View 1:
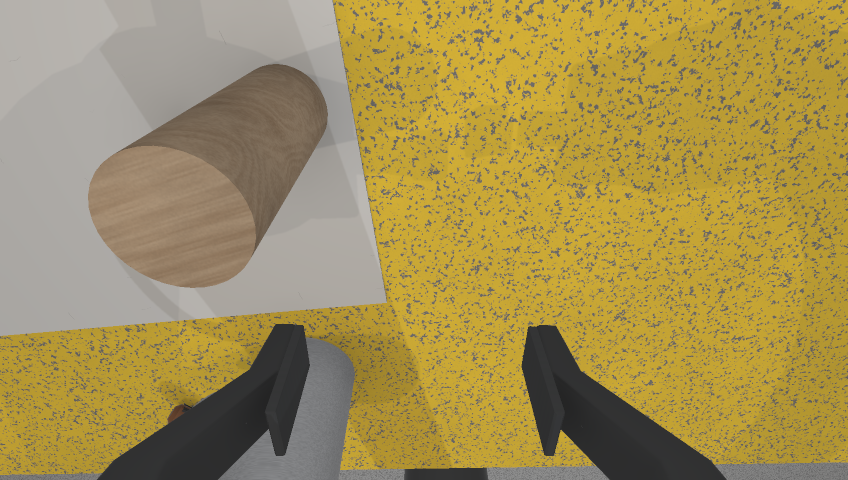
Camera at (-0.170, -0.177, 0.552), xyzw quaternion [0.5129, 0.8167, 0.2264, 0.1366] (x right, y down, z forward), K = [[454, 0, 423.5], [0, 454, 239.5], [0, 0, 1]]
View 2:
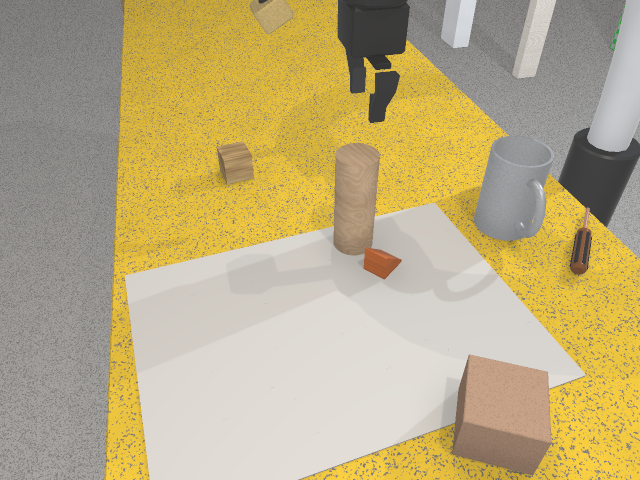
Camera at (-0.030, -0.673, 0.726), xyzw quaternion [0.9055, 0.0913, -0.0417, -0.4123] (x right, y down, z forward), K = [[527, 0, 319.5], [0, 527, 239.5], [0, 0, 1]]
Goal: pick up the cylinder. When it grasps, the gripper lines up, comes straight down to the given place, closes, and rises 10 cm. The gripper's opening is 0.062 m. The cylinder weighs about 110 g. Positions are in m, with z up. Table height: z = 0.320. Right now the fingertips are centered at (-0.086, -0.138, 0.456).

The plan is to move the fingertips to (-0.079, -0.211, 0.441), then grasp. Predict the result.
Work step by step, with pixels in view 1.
Open fingertips: (65, 244) and (284, 246)
Their height above the table: 0.121 m
Way in: clear.
Between the pads: nothing. They close 0.002 m short of it.
Answer: The fingers miss it, and close on air.

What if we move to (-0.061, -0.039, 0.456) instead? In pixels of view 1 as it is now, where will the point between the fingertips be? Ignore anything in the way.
(634, 479)

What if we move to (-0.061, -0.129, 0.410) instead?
(410, 314)
